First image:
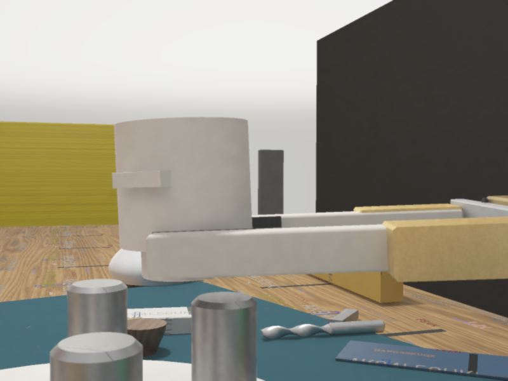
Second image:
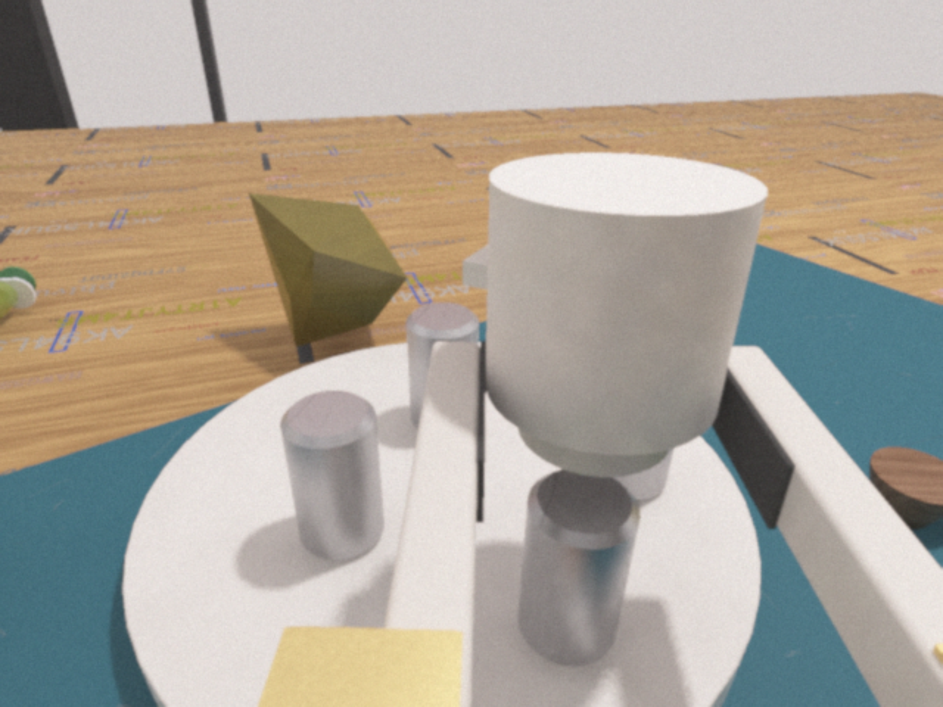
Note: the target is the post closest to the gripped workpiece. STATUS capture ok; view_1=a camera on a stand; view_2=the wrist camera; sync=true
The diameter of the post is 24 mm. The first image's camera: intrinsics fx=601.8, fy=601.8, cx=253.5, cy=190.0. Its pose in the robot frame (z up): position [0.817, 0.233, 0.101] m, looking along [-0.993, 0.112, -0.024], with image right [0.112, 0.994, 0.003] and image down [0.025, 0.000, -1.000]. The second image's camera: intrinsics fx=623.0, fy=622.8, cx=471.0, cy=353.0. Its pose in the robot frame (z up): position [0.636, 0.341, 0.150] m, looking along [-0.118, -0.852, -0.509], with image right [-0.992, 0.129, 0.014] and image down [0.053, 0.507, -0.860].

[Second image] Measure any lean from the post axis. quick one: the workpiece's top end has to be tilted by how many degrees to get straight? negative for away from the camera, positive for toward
+2.3°
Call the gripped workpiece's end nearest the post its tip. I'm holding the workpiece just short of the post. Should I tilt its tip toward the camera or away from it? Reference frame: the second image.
Away from the camera.
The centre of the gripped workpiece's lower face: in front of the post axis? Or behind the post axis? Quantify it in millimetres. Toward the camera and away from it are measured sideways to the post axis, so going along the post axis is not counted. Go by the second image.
Behind, 13.9 mm
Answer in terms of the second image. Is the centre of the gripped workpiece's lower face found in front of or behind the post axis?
Behind
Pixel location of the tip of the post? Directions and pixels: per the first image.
(224, 297)
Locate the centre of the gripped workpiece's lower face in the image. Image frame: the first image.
(188, 273)
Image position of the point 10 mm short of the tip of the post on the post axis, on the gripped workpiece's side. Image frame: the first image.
(224, 269)
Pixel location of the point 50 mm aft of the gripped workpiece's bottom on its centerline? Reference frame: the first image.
(182, 138)
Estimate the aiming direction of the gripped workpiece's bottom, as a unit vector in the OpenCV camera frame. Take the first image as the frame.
[0.04, 1.00, 0.03]
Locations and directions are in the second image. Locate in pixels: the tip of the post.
(584, 498)
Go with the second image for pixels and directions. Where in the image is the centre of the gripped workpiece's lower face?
(593, 429)
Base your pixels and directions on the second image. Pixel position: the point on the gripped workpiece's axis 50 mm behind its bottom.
(619, 208)
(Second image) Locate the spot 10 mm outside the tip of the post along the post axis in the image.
(589, 462)
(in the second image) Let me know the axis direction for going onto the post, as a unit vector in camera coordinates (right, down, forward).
[-0.01, 0.86, 0.51]
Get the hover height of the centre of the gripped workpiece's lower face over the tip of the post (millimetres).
8.1 mm
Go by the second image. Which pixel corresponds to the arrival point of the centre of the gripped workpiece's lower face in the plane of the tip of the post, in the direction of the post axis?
(589, 457)
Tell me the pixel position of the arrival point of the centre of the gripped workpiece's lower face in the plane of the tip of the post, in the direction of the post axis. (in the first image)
(188, 295)
